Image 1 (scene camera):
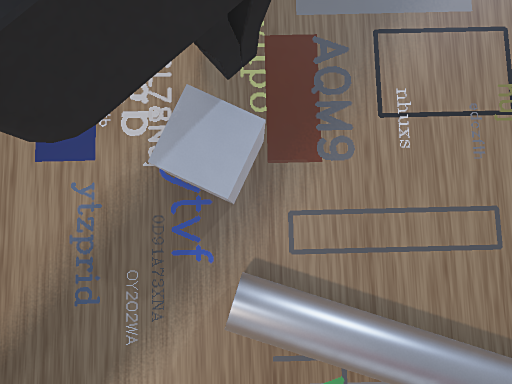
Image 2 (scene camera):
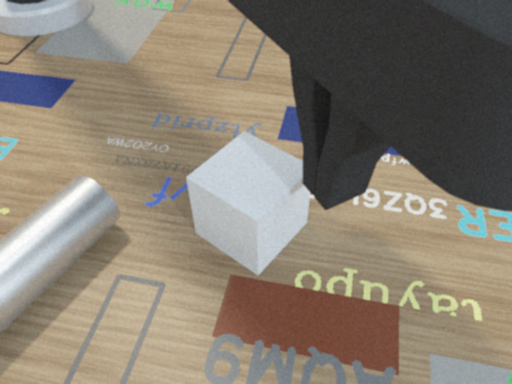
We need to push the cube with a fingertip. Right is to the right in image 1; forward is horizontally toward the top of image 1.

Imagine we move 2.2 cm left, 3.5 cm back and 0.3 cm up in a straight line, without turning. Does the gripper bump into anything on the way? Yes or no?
No
